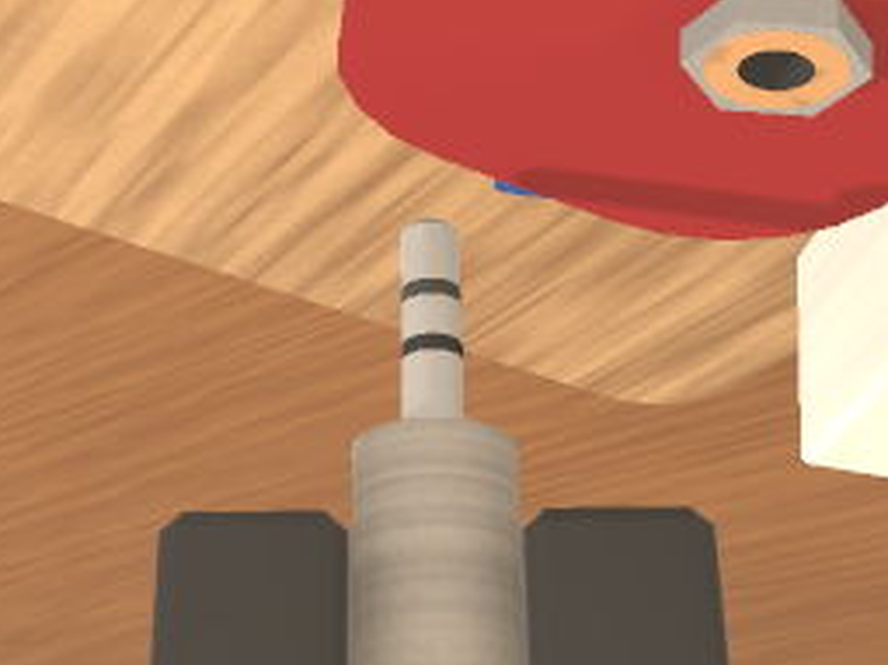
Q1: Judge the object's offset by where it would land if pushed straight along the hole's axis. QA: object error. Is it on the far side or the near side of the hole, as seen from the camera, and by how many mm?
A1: Far side, 16.4 mm
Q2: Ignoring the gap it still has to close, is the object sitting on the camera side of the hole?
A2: No
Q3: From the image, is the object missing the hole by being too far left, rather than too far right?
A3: Yes
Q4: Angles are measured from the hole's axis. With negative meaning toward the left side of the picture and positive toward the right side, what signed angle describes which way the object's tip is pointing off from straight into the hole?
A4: -6°
